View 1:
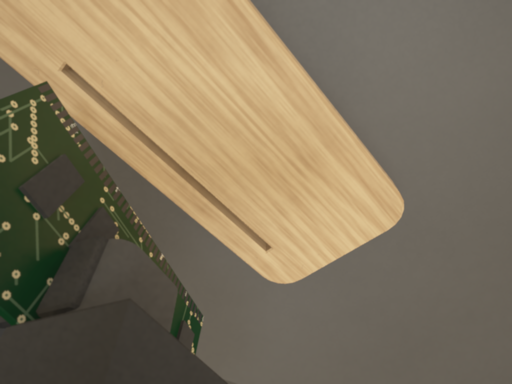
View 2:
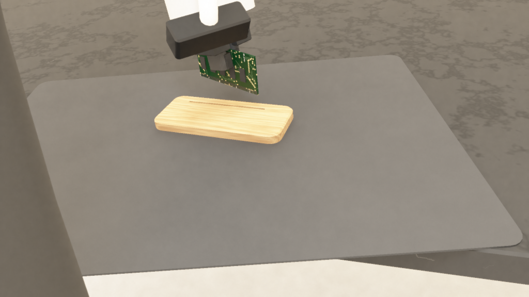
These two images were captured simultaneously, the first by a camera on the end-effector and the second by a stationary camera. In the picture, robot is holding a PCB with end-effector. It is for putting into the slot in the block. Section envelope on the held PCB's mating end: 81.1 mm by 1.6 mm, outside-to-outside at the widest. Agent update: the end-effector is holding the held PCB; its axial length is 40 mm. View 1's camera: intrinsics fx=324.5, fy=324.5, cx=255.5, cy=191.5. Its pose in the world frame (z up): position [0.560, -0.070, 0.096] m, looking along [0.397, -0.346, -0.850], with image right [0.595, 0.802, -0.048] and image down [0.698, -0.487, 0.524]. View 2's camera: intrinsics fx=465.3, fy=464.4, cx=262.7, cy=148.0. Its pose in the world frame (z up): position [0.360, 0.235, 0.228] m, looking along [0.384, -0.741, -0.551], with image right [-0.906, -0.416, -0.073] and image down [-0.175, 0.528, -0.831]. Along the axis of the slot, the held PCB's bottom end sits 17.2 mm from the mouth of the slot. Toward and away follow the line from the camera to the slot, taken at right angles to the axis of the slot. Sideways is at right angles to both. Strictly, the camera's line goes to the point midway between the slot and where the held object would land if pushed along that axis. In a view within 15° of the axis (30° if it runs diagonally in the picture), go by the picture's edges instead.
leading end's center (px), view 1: [140, 224]
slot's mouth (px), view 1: [181, 172]
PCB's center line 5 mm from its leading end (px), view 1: [133, 236]
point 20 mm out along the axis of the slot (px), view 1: [161, 209]
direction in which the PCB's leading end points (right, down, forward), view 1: [0.05, -0.52, 0.85]
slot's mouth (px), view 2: [226, 104]
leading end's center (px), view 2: [228, 84]
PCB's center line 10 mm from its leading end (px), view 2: [227, 75]
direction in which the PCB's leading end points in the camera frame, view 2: [0.07, 0.83, 0.55]
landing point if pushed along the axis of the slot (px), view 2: [230, 99]
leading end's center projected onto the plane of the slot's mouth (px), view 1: [159, 192]

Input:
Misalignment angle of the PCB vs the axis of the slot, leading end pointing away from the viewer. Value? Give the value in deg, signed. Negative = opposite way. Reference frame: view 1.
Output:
0

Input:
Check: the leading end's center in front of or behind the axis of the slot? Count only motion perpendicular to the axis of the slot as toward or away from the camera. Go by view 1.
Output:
behind

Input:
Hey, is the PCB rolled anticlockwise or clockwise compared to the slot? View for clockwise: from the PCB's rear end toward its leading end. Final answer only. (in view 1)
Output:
clockwise
